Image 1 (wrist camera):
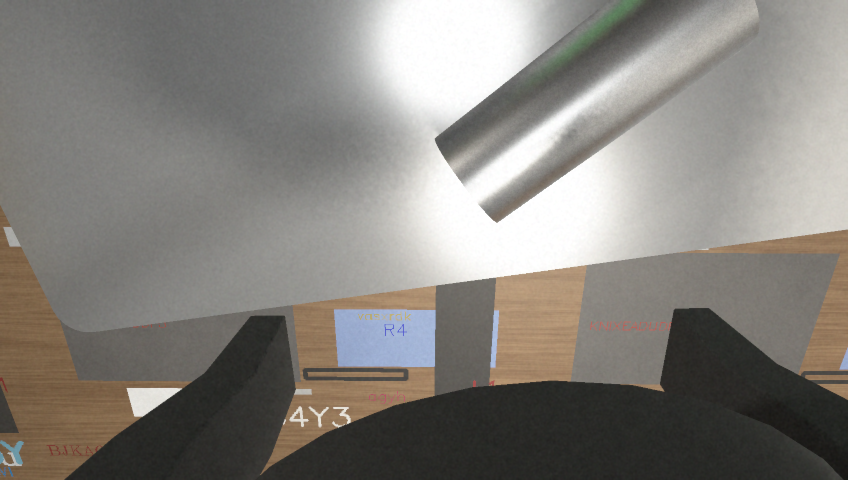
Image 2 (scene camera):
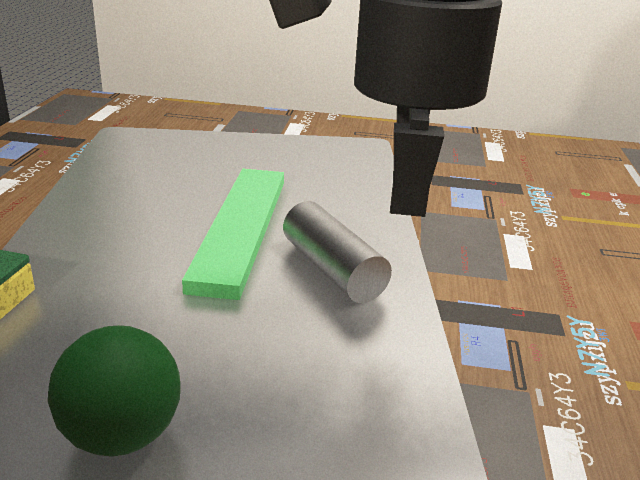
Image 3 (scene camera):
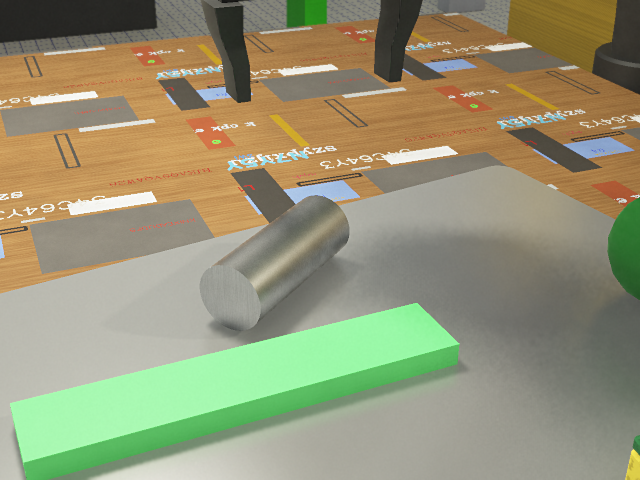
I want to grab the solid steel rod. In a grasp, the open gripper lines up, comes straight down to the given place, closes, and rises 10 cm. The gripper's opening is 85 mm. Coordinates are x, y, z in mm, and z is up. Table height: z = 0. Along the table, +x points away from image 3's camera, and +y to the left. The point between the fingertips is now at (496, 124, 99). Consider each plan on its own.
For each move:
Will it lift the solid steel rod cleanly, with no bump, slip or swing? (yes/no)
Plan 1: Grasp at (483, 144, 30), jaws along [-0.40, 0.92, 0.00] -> no
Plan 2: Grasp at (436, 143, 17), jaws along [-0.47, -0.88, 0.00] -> yes
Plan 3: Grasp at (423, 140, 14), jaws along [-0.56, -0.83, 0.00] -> yes
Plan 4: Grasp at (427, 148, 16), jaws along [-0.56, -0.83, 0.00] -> yes
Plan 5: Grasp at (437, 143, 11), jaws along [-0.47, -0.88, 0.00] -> yes
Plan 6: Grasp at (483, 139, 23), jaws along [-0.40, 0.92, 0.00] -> no
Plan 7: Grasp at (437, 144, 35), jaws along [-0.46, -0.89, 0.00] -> no
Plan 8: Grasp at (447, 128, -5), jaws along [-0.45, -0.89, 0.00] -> no
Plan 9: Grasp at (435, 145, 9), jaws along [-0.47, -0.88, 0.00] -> yes
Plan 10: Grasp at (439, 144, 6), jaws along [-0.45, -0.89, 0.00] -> yes
